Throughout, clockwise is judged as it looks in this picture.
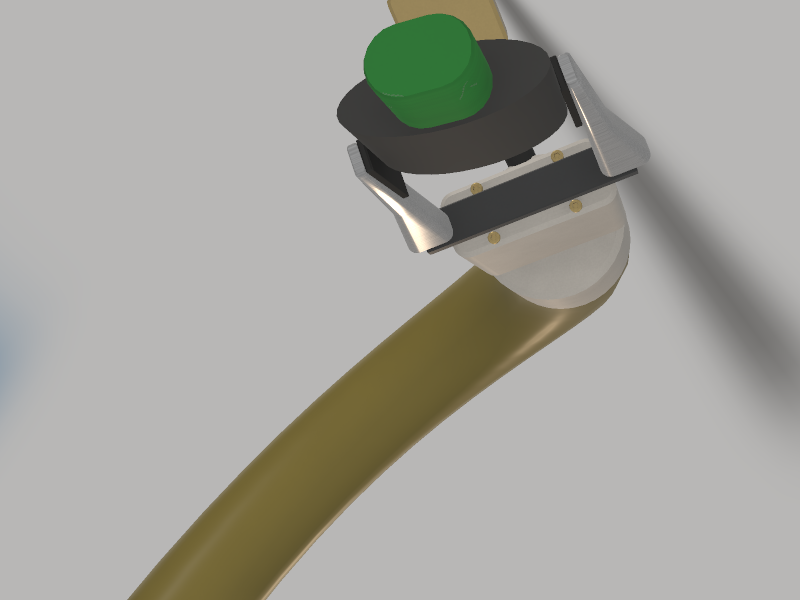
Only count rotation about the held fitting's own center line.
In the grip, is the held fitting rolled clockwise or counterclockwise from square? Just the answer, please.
Clockwise
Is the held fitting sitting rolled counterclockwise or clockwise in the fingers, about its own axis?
Clockwise
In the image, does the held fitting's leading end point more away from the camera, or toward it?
Toward
